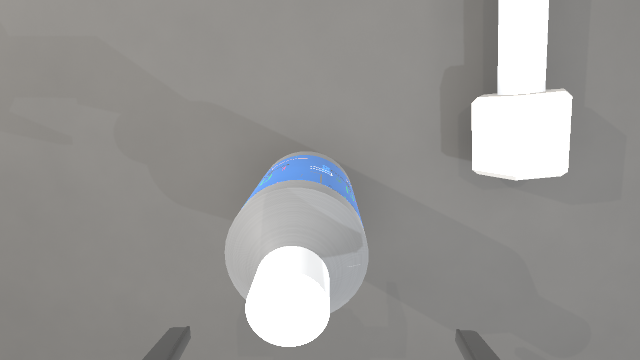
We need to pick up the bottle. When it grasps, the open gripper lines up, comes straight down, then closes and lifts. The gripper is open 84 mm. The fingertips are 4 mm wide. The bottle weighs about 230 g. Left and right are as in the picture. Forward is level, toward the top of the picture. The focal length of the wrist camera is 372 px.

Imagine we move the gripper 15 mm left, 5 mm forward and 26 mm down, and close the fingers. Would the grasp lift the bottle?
Yes.
